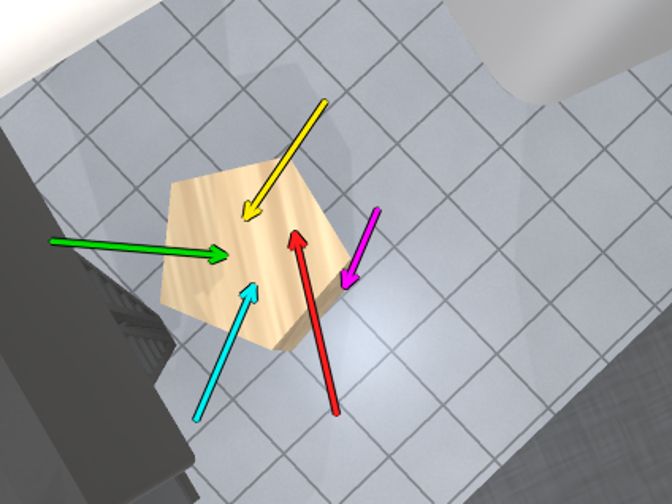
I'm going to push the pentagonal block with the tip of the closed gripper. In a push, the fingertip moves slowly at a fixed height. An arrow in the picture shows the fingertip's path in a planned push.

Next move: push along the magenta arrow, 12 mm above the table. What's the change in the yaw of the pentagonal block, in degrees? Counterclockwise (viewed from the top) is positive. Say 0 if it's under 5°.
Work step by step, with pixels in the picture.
The push goes from (377, 210) to (345, 286).
In the picture, it goes mostly down.
The center of mass is at (262, 261). Projected to the push's height, it's at (267, 265).
The push's line passes right of the center of mass.
Pushing down, right of the center of mass, turns it clockwise.
Answer: -16
